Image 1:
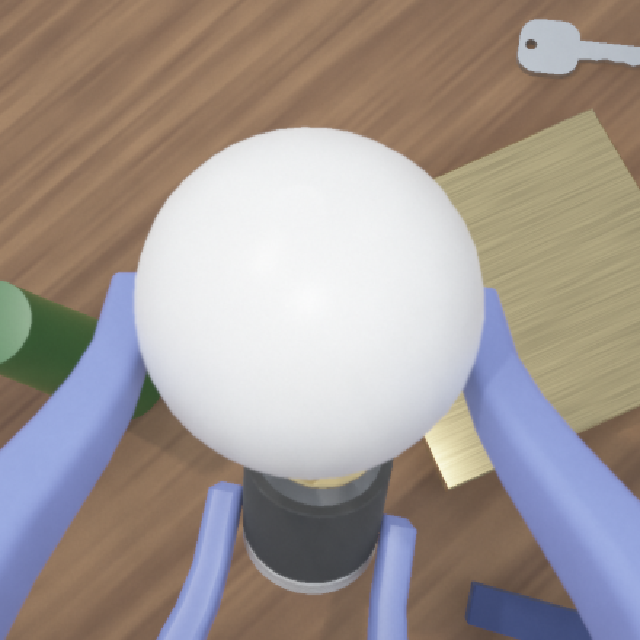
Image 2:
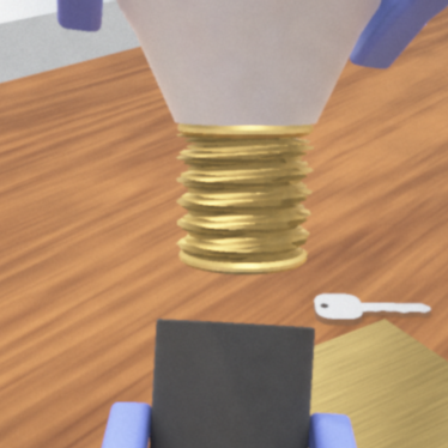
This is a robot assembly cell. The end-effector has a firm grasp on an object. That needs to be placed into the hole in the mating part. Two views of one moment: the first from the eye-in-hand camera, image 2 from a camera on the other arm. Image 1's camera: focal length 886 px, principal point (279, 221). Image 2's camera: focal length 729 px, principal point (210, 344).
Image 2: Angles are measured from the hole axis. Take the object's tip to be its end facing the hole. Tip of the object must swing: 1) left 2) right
1
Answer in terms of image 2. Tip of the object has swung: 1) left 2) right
2
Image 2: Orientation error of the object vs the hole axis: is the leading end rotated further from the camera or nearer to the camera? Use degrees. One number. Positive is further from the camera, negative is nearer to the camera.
+19
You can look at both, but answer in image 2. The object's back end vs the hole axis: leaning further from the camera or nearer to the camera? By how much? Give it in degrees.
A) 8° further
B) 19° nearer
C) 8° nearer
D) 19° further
B
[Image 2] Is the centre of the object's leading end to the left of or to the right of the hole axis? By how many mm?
right, 0.7 mm
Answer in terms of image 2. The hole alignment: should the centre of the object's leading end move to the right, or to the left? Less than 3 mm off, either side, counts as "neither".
neither
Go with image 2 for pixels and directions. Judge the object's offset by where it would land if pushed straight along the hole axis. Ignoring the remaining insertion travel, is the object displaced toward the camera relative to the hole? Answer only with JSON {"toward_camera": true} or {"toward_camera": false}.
{"toward_camera": true}
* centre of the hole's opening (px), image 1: (318, 449)
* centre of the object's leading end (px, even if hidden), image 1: (322, 427)
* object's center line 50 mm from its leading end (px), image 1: (310, 320)
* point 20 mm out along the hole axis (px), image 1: (325, 389)
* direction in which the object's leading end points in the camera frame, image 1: [0.08, 0.53, 0.85]
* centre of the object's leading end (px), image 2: (242, 260)
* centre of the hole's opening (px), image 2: (235, 323)
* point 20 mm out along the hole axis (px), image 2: (241, 223)
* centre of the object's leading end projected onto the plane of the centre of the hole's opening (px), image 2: (239, 323)
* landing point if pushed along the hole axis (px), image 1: (318, 463)
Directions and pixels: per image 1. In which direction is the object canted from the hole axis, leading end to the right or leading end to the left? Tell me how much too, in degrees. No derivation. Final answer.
right, 4°
